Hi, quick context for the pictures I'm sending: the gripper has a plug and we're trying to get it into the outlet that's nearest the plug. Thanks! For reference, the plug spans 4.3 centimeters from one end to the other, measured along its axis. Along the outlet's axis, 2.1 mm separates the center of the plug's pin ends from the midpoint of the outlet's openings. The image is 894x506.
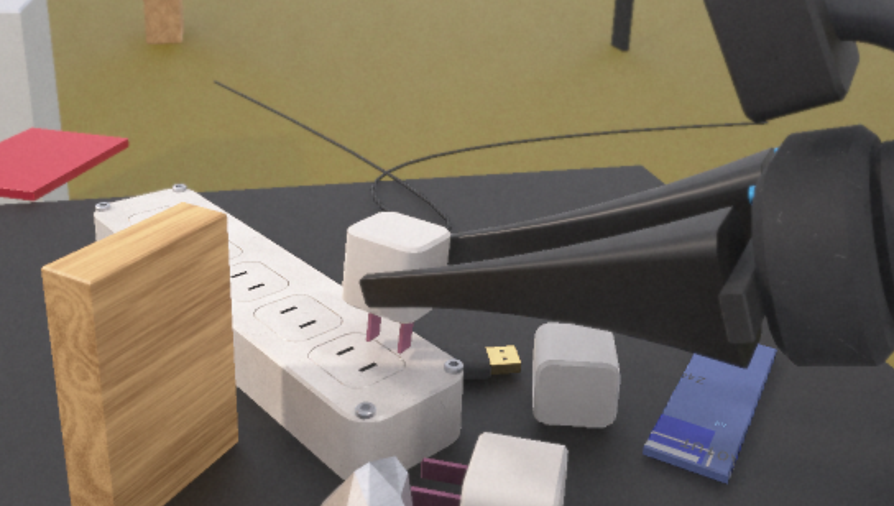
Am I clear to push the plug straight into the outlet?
No. Tilt the plug's top 4.7° left and 3.6° toward the camera, pivoting on its bottom. Turn it 18.5° clockwise, as seen from its top. Move the plug 1.06 cm left and 0.51 cm toward the camera. Then slide it straight in.
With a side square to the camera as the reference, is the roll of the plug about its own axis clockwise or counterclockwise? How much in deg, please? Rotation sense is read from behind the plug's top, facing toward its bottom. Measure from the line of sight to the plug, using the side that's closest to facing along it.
30.1° clockwise
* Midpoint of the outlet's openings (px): [356, 359]
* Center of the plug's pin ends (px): [388, 344]
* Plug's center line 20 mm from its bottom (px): [393, 291]
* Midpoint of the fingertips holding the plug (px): [391, 271]
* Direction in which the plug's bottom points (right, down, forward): [-0.12, 0.96, 0.25]
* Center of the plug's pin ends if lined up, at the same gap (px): [356, 353]
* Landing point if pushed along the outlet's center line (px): [388, 349]
